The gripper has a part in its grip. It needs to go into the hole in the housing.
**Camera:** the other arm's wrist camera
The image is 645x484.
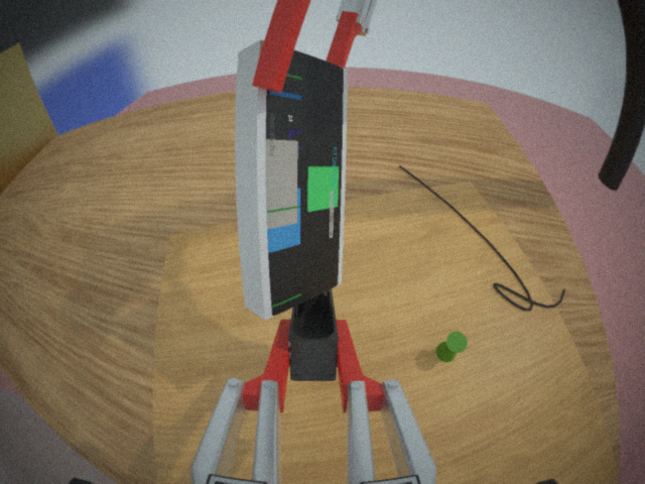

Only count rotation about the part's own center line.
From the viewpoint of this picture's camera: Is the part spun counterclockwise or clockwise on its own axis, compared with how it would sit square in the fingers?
Clockwise
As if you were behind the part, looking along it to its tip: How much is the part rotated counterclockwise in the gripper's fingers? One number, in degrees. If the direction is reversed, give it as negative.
-23
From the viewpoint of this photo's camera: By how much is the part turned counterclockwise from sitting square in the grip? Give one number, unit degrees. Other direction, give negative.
-23
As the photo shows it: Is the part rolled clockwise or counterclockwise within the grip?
Clockwise
